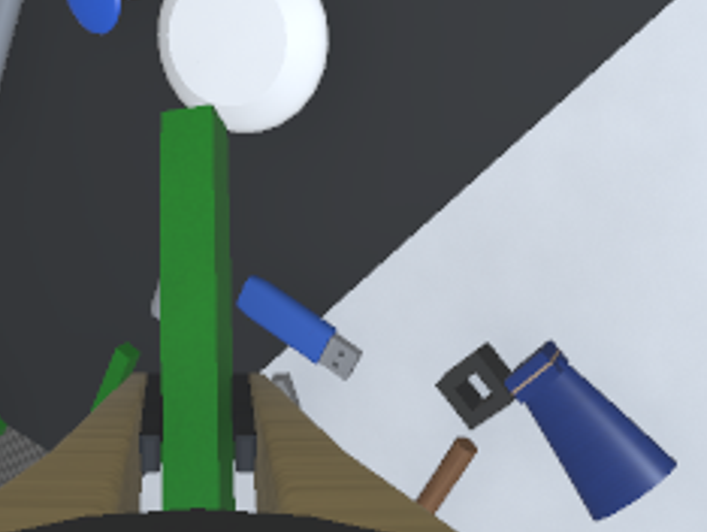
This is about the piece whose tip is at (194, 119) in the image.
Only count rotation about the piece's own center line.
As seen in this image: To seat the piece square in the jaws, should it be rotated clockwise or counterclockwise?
clockwise
